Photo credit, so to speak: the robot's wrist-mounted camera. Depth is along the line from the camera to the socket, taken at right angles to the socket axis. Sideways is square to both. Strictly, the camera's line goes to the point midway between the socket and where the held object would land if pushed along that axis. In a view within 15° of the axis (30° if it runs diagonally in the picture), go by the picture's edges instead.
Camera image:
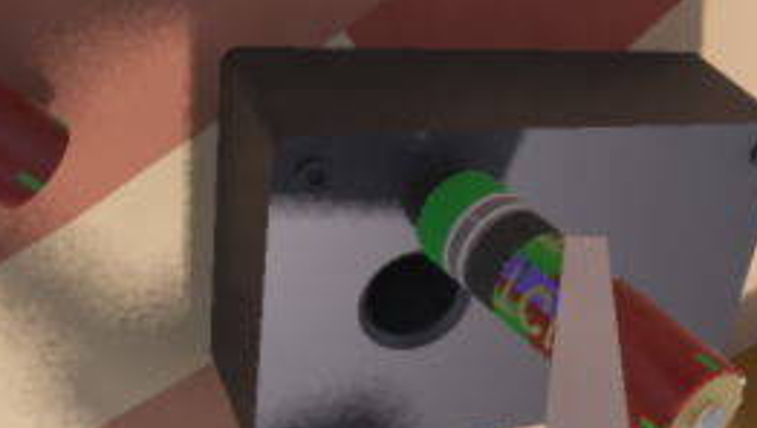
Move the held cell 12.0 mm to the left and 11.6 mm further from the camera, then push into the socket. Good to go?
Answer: Not yet. Tilt the held cell's back end 11° to the left and 10° nearer to the camera, pivoting on its tip. Then make that move, and guide it straight in.
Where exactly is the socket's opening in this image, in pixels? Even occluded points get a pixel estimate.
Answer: (416,300)
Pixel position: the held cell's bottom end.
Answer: (456,214)
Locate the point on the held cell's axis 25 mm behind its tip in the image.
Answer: (569,307)
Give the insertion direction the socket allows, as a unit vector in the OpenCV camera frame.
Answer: [-0.46, -0.56, 0.69]
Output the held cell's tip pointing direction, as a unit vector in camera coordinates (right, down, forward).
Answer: [-0.66, -0.53, 0.54]
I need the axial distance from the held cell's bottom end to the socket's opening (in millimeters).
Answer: 2.8 mm
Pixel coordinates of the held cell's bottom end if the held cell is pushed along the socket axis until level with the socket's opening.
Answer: (449,204)
